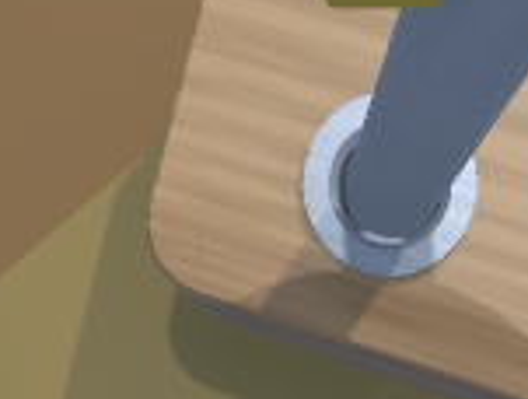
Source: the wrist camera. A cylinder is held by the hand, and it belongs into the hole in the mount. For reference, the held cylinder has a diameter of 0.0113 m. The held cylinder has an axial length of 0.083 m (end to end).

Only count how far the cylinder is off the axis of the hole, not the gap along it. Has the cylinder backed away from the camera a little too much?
No
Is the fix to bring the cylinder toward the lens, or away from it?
Away from the lens, 2.2 mm.
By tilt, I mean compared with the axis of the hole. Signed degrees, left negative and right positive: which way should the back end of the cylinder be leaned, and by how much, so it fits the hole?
-9°
